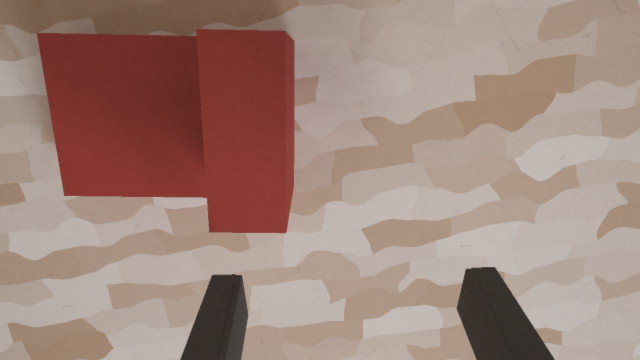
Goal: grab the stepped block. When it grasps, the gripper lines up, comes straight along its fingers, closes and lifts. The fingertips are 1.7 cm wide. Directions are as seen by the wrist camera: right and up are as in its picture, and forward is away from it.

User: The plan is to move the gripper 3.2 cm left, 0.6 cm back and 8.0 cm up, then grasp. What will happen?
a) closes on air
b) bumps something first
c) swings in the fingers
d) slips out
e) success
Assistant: e
